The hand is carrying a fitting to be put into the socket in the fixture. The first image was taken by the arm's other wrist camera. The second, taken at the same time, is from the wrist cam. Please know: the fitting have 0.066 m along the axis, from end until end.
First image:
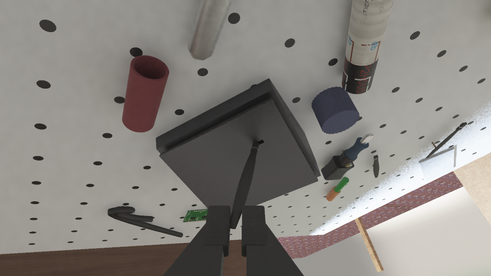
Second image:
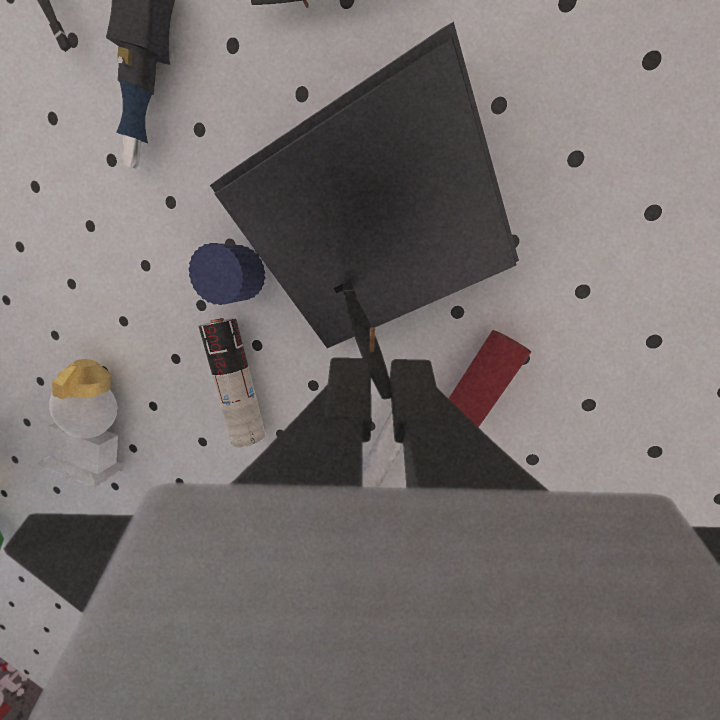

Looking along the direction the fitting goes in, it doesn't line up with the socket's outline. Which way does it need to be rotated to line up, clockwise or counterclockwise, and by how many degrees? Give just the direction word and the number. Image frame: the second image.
counterclockwise 30
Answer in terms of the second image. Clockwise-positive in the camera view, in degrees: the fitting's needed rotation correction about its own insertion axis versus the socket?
-30°
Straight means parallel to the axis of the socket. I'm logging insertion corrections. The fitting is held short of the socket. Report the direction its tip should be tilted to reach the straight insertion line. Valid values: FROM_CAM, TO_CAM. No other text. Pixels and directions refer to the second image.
TO_CAM
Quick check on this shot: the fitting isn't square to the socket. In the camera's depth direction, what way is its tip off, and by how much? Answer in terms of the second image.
Away from the camera, 3°
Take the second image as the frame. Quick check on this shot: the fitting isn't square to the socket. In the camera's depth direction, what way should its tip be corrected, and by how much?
Toward the camera, 3°
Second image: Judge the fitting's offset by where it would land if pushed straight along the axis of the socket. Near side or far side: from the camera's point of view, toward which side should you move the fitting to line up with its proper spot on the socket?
Far side
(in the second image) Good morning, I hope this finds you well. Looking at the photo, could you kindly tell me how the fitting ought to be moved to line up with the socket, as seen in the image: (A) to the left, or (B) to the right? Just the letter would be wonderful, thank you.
A
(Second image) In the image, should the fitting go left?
Yes
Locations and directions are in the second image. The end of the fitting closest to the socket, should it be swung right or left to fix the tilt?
It should be swung right.
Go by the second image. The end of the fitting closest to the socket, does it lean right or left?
It leans left.
